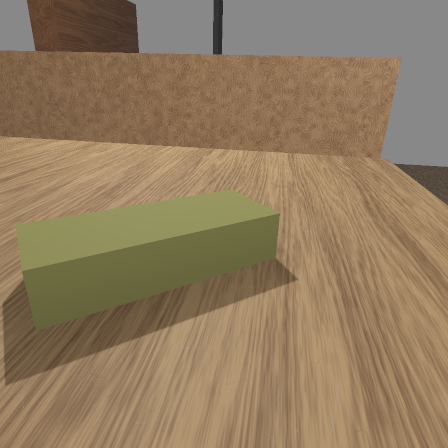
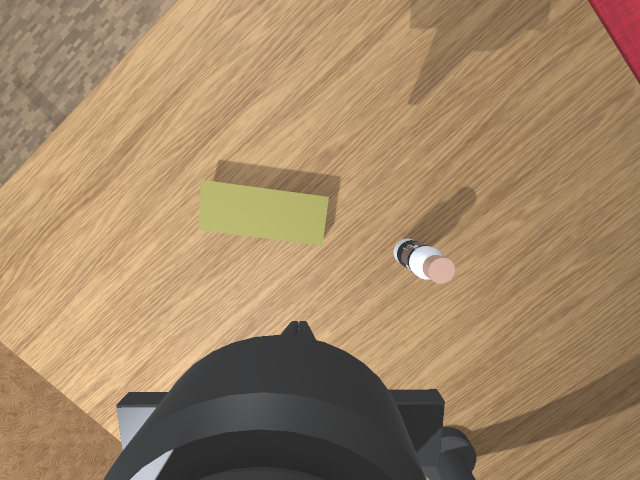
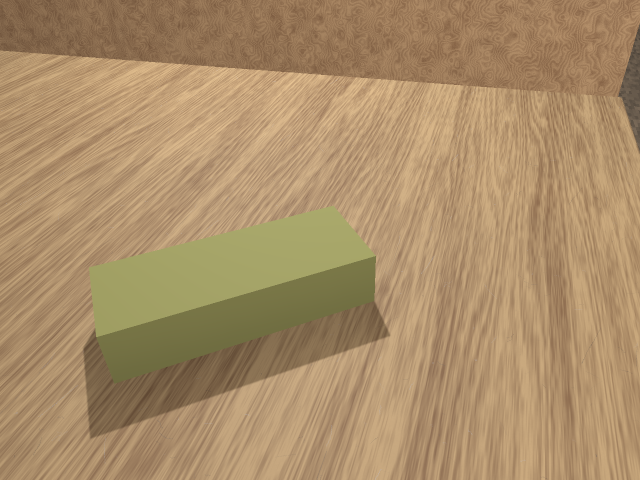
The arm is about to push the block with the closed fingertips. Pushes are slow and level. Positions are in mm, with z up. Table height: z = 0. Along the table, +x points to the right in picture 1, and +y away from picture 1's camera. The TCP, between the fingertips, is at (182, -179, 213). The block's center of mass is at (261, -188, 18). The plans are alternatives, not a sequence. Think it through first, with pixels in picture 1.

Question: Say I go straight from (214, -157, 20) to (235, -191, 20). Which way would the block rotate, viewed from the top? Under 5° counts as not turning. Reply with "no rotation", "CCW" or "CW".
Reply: Center of mass: (157, 242)
Path: (103, 221) to (117, 241)
Looking along the push, its line passes 24 mm right of the center of mass.
Pushing on the right turns it counterclockwise.
Answer: CCW

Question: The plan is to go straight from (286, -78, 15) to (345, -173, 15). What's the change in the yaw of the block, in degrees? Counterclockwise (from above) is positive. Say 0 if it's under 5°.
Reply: Center of mass: (157, 242)
Path: (203, 196) to (277, 240)
Looking along the push, its line passes 79 mm left of the center of mass.
Pushing on the left turns it clockwise.
Answer: -32

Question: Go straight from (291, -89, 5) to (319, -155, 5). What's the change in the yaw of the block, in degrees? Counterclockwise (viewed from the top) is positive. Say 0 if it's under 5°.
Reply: Center of mass: (157, 242)
Path: (207, 210) to (239, 240)
Looking along the push, its line passes 66 mm left of the center of mass.
Pushing on the left turns it clockwise.
Answer: -19
